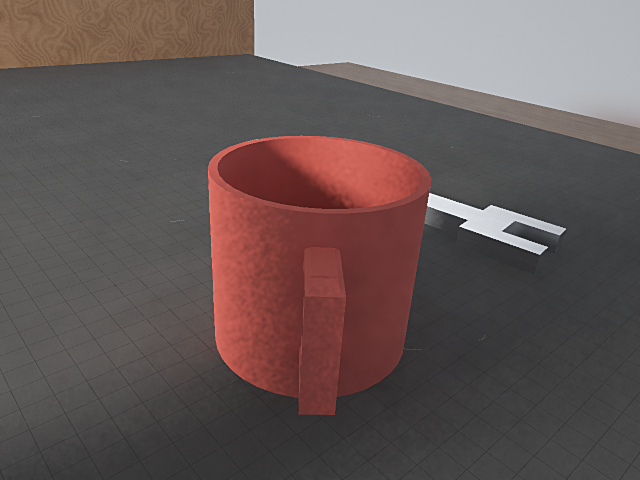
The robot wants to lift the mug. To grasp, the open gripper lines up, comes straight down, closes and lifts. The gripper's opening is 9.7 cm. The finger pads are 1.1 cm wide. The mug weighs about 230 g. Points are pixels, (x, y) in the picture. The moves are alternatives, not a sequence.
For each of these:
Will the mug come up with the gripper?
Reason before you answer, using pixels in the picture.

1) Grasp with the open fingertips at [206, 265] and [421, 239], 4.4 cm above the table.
Way in: clear.
The fingers overlap it by 3.6 cm from their tips.
Width at the pads: 8.6 cm
Once gripped, the pads press on it head-on.
Weight: about 230 g
Center of mass: [314, 276], 0.3 cm horizontally from the middle of where it's gripped
The pads can hold that.
Answer: Yes

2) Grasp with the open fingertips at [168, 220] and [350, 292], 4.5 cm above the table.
Way in: a finger hits the mug at [354, 210].
Answer: No
